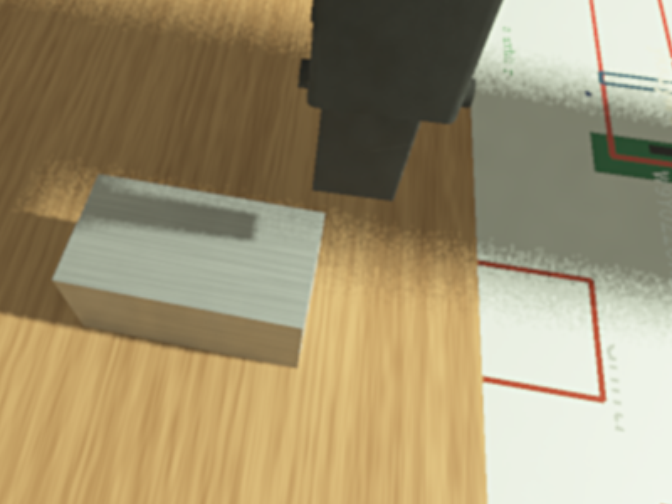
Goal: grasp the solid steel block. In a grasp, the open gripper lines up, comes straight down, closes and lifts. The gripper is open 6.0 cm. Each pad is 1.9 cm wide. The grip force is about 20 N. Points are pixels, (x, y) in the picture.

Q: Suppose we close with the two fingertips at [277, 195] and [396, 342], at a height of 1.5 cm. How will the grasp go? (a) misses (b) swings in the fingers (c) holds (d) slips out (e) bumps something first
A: d
